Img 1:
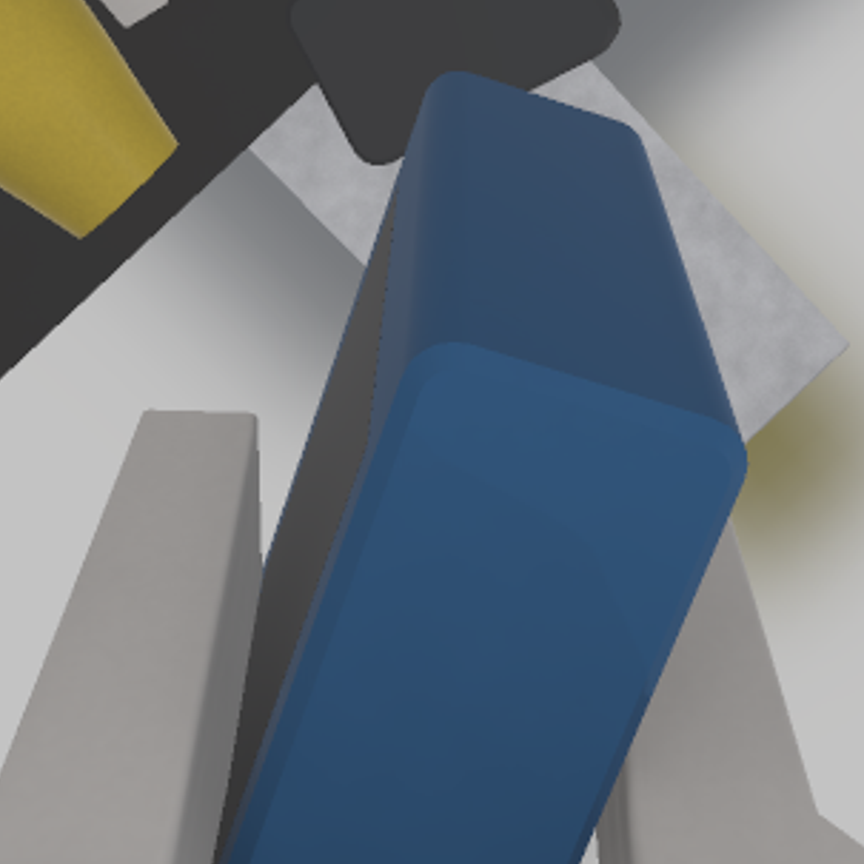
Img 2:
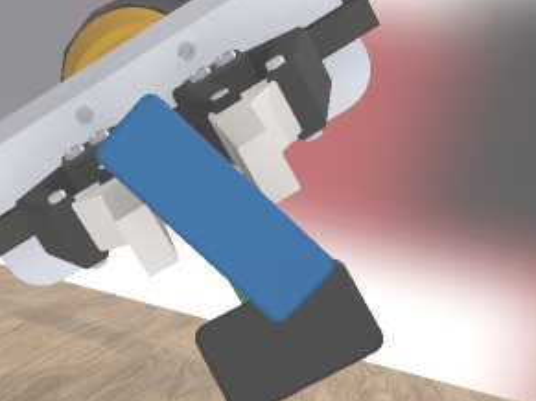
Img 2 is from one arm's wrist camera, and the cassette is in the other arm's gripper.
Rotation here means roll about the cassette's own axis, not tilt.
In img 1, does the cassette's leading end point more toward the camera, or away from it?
Away
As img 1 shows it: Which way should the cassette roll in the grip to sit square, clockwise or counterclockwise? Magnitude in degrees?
Counterclockwise, 16.6°
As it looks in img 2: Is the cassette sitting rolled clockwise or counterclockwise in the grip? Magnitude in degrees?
Counterclockwise, 16.6°
